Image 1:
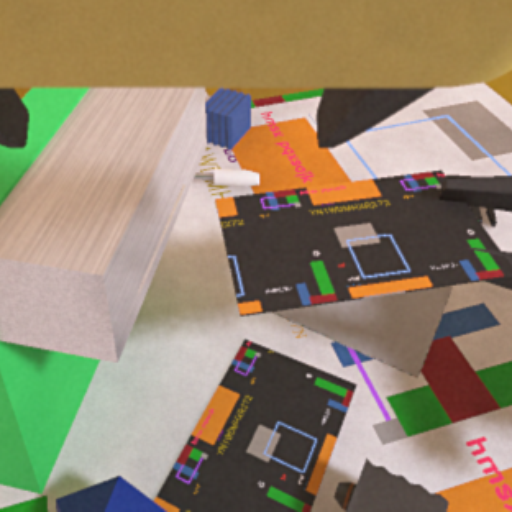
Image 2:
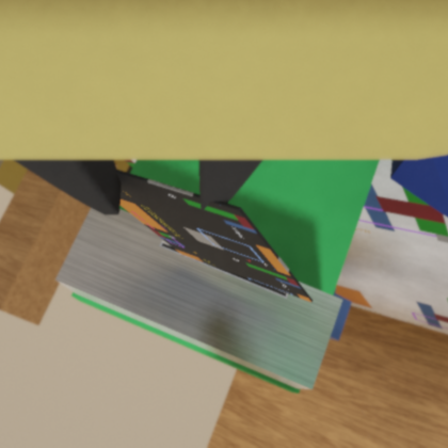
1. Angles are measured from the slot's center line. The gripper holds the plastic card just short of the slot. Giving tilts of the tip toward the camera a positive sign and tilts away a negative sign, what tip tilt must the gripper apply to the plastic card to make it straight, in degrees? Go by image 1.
-14°
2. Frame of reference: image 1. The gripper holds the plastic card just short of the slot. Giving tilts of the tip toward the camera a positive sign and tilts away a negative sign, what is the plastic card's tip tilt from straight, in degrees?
+14°
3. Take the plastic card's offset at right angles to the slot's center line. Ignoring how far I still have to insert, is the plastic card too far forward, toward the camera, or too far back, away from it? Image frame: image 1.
It's too far forward.
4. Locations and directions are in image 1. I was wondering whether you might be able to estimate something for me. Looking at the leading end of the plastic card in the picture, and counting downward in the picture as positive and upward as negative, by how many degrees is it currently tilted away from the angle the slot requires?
+16°
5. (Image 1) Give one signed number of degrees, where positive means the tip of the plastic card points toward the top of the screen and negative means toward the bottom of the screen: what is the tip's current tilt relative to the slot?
-16
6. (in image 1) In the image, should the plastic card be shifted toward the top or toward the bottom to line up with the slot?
Toward the top
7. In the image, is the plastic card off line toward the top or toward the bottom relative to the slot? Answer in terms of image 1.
Toward the bottom
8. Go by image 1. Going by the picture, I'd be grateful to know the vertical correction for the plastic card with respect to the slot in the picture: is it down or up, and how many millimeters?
Up, 3.4 mm
